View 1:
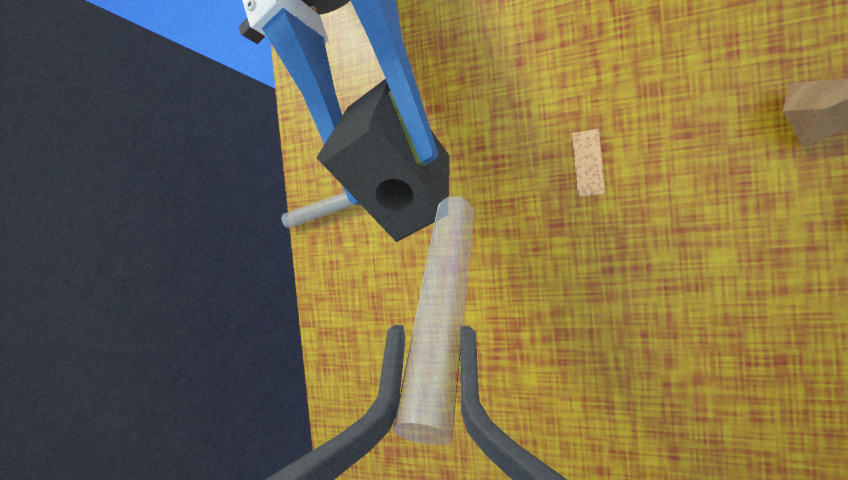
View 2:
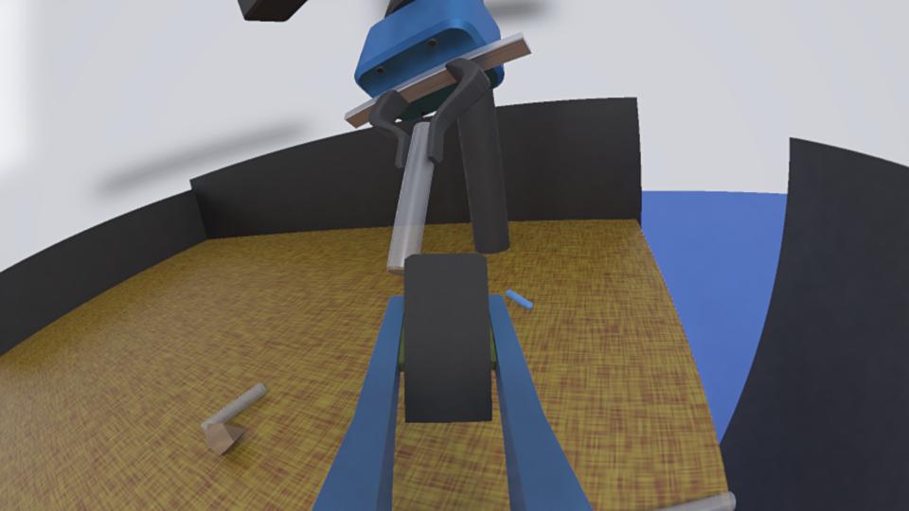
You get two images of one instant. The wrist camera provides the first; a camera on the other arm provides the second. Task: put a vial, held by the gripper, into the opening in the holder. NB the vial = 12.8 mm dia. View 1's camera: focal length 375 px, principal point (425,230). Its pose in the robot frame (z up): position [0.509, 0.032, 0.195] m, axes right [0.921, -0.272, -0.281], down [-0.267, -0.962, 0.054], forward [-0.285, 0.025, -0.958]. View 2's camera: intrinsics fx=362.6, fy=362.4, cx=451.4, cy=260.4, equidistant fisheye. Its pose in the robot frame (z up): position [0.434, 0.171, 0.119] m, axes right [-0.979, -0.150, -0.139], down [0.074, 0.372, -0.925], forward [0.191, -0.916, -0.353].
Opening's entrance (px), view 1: (394,195)
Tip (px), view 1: (455,209)
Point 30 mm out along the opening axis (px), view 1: (381,251)
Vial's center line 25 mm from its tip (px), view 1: (447,262)
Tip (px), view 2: (401,273)
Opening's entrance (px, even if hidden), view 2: (440,271)
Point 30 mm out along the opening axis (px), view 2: (439,198)
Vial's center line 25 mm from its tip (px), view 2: (410,218)
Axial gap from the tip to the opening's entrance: 3.3 mm
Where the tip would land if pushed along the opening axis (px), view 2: (401,281)
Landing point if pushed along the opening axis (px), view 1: (455,203)
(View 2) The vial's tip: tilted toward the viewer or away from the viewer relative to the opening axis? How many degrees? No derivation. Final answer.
1 degree toward
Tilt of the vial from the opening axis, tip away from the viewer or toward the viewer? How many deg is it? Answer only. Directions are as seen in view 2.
1 degree toward
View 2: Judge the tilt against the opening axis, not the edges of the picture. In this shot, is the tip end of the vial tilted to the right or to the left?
It's tilted to the left.
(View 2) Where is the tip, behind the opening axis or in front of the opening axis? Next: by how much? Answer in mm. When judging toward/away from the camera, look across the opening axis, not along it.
15.9 mm behind
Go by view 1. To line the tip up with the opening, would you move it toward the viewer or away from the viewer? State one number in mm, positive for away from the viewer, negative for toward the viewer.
-0.6
